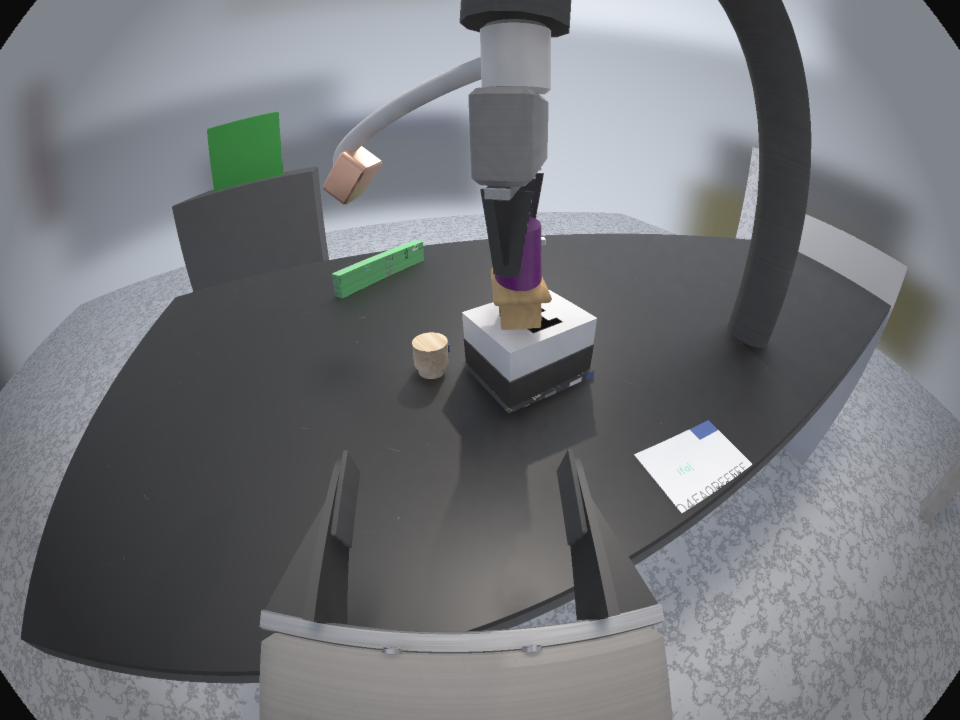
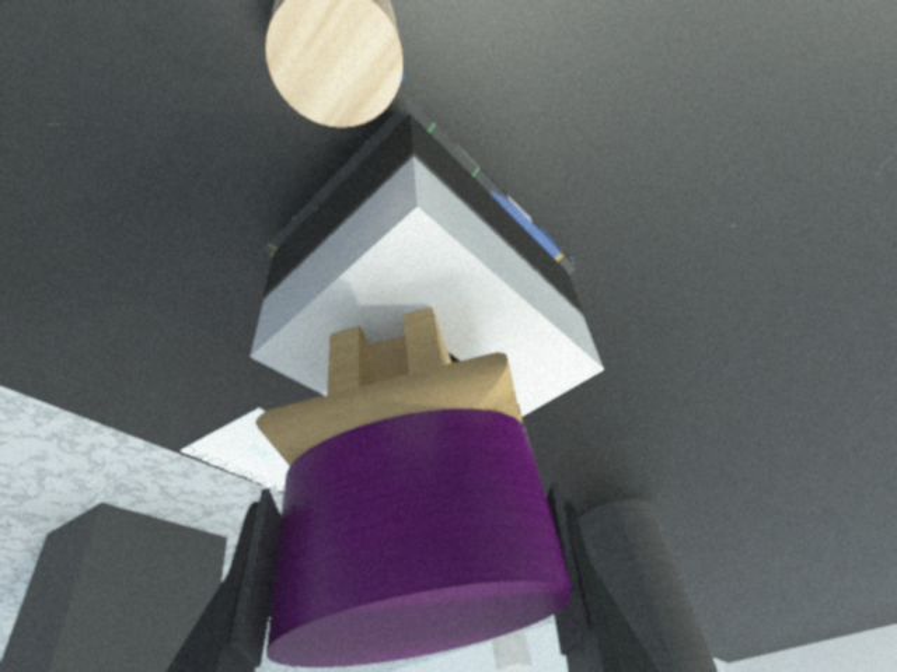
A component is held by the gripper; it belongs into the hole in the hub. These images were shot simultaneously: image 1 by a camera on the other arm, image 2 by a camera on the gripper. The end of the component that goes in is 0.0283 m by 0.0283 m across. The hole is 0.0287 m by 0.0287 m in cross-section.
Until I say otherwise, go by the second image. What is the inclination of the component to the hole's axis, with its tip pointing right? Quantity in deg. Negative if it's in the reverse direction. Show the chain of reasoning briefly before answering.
Tip at [396, 353]
50 mm back along its center line: [409, 515]
If it were straight, that would be at [400, 520]
The difference has a component of 10.2 px right
At about 4.65 px/mm, that's 10.2 / 4.65 = 2.2 mm
Its rear end leans asin(2.2 / 50) = 3° that way, so its tip points left
=> -3
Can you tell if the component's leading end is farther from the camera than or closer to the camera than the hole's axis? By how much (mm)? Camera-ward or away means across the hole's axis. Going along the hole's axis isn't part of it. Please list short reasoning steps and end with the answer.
The second image: tip at [396, 353], hole at [417, 378]
The first image: tip at [519, 320], hole at [536, 319]
Let g be the gap along the axis, d the offset away from the second image's camera, and s the offset to the right in the second image
s ≈ -5.7 mm
In the second image it looks -7.3 mm out along the axis: 0.76 g + 0.65 d + 0.02 s = -7.3
In the first image it looks -12.9 mm across the axis (right is positive): 1.0 d + 0.09 s = -12.9
Solving: g = 1.1 mm, d = -12.4 mm
=> closer, 12.4 mm
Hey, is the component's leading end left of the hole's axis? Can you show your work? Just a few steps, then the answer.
Tip at [396, 353], hole at [417, 378]
Gap along the axis ≈ 1.2 mm
Pushed straight in, it lands at [396, 350]
Its miss has a component of 19.5 px left
Scale that way ≈ 3.42 px/mm
Offset = 19.5 / 3.42 = 5.7 mm
=> yes
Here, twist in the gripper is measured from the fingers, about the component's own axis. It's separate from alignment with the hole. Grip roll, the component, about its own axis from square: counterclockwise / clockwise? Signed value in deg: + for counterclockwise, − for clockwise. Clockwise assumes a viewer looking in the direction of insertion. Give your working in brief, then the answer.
Across its tip, its midline runs from [351, 365] to [442, 341]
Square in the fingers, that would run from [348, 356] to [443, 350]
So it's rolled about 15° counterclockwise
=> 15
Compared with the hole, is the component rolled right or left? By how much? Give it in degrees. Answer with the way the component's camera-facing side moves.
right, 30°
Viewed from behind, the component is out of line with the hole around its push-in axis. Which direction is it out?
Clockwise
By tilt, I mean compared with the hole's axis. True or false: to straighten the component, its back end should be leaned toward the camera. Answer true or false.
false
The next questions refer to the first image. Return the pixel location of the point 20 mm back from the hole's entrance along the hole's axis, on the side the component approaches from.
[537, 295]
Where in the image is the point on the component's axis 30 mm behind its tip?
[518, 282]
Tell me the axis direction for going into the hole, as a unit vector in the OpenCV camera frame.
[0.05, 0.80, 0.60]
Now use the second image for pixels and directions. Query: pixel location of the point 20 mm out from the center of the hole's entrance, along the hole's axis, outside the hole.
[420, 433]
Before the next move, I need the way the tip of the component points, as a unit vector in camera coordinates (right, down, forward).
[-0.13, -0.69, 0.72]
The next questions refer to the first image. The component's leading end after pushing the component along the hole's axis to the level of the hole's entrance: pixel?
[519, 321]
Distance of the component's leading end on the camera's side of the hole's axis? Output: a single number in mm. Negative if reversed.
4.2
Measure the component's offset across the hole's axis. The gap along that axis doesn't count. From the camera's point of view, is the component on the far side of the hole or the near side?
The near side
